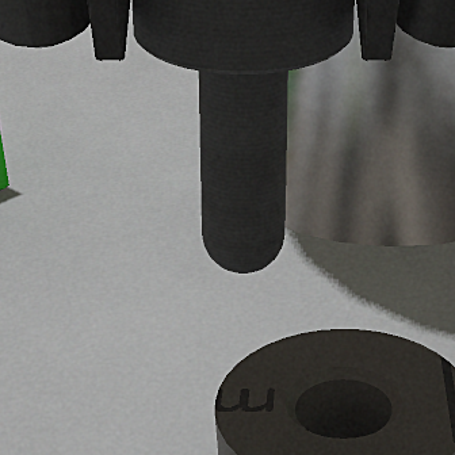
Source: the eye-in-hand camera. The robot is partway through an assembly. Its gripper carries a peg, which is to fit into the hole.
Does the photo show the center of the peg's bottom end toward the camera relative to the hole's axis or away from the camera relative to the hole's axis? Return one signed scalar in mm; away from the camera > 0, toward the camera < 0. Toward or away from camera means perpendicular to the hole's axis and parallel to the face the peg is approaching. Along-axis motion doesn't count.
11.2
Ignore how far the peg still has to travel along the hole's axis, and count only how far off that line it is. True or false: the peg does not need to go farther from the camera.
True
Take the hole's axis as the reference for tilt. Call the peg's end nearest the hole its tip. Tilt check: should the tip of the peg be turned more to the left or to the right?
right
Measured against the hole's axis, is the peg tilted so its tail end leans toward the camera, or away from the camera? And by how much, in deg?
toward, 2°
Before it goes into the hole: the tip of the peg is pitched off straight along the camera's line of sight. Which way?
Away from the lens
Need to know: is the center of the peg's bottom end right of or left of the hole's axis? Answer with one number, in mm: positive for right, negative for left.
-8.6
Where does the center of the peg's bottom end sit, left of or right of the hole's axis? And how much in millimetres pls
left, 8.6 mm
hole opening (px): [343, 400]
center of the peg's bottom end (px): [243, 266]
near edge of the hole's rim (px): [346, 432]
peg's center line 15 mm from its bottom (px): [243, 125]
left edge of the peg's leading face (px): [224, 266]
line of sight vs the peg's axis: 57°
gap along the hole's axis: 7.8 mm
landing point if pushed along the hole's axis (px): [248, 334]
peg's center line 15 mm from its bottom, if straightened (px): [233, 123]
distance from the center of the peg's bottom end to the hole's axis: 14.2 mm
